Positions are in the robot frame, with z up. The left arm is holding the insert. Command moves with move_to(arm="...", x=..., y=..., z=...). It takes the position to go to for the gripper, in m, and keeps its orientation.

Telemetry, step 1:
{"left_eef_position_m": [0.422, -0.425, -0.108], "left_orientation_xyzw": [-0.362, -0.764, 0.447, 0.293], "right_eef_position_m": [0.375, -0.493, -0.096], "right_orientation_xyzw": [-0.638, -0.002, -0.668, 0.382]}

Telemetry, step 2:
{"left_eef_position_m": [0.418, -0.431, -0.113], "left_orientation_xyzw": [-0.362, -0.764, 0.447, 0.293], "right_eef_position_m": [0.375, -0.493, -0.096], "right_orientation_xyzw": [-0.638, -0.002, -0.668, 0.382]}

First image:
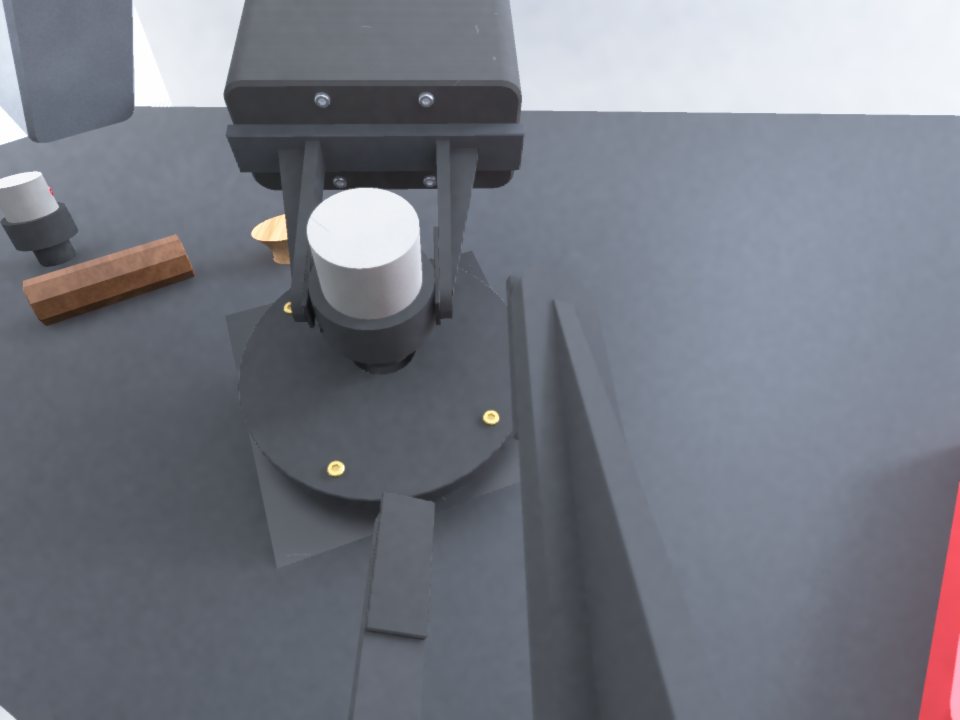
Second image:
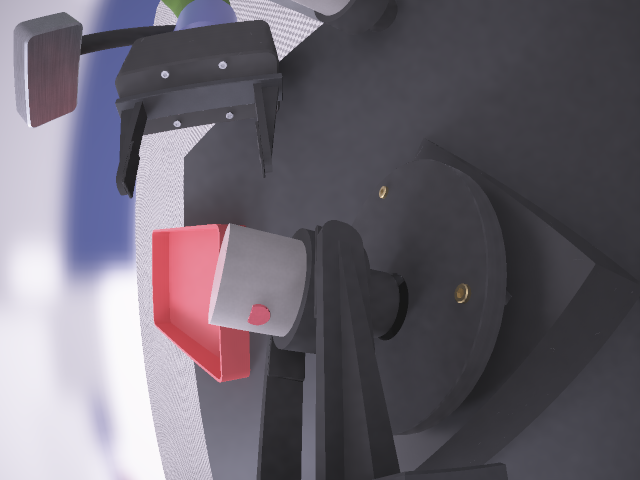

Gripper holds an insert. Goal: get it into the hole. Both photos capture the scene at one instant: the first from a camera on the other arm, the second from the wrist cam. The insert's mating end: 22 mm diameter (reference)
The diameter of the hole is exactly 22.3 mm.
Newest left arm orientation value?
[-0.362, -0.764, 0.447, 0.293]
